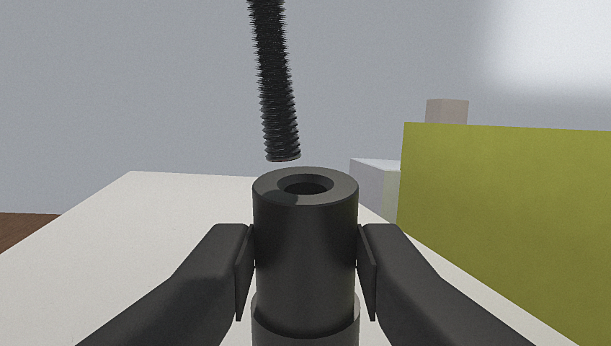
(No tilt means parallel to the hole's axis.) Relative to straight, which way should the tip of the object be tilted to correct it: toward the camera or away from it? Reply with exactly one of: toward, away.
away

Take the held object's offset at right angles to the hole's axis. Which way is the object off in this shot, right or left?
It's off to the left.

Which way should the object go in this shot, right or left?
It should go right.

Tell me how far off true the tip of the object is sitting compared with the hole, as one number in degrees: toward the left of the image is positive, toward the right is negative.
-5.7°
